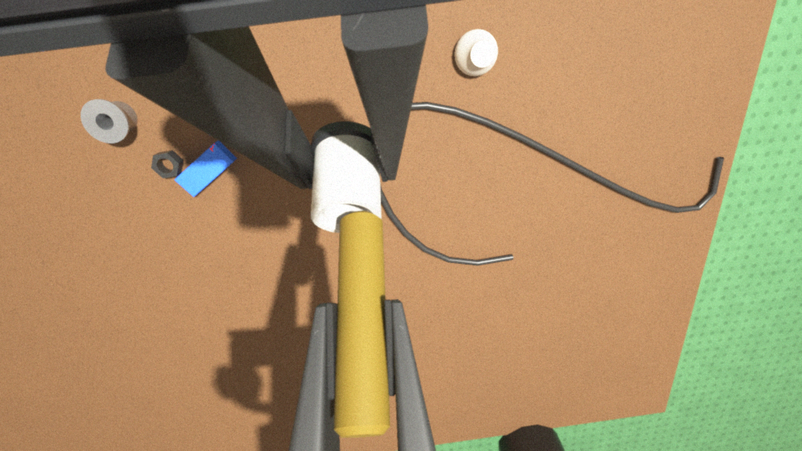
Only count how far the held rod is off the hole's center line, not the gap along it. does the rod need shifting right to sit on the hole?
no
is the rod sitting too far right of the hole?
yes
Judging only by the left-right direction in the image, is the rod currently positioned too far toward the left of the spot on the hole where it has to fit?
No
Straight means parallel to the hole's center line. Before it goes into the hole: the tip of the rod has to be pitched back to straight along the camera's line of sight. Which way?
Toward the lens
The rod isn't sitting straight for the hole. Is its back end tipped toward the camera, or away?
Toward
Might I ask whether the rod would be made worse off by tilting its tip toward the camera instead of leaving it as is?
No
